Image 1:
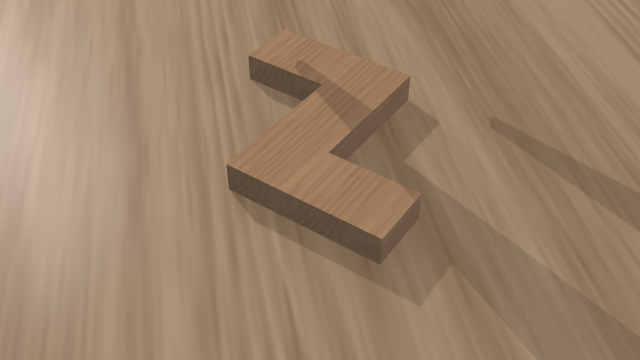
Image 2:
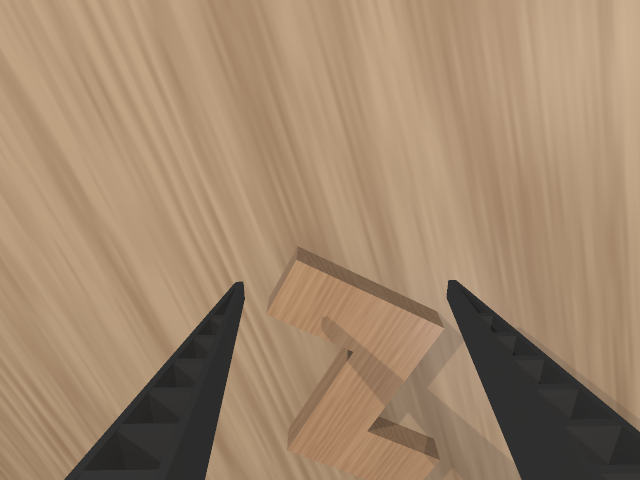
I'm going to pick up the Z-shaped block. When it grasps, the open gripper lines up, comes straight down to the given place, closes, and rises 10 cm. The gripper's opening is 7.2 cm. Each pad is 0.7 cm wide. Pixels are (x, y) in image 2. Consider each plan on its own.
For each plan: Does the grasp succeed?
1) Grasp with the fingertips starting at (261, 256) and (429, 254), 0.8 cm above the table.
No
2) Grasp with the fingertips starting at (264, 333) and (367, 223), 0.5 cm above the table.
Yes
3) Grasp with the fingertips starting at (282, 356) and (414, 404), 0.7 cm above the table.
Yes
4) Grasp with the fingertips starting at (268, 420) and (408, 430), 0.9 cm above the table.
Yes
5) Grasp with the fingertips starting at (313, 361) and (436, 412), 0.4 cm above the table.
Yes
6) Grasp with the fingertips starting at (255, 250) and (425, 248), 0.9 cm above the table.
No
